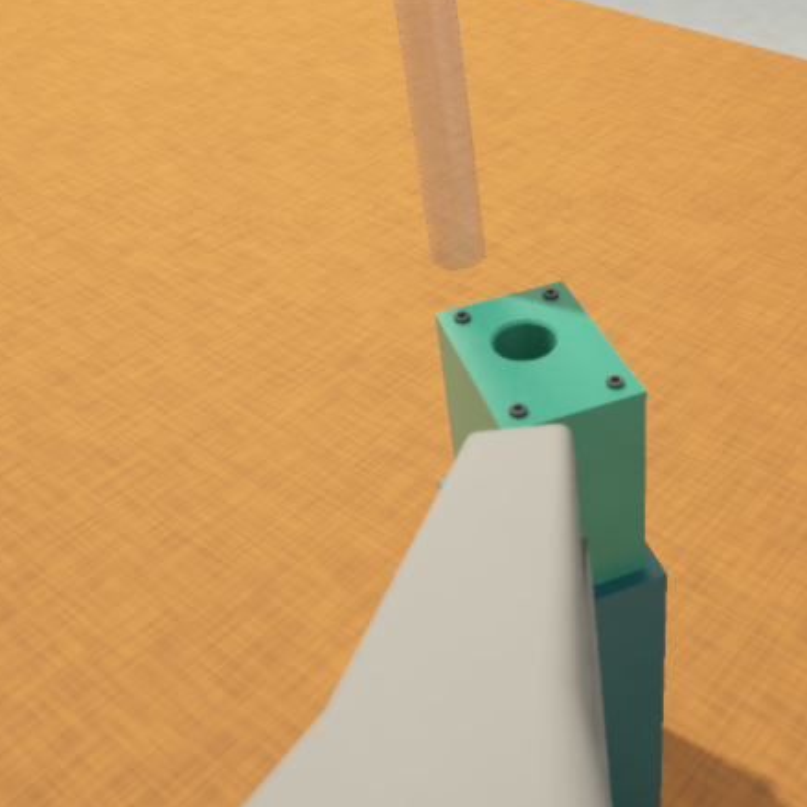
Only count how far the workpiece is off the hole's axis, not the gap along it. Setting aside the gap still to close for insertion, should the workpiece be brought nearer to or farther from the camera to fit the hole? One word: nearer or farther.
nearer

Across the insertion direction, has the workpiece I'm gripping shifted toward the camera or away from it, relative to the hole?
It has shifted away from the camera.

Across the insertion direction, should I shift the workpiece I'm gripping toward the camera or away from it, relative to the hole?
I should shift it toward the camera.

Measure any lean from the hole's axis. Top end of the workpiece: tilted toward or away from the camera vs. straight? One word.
away

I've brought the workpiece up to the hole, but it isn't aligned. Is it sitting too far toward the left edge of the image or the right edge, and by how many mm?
The left edge, 15 mm

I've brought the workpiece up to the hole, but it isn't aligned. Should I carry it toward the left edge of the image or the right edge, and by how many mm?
The right edge, 15 mm
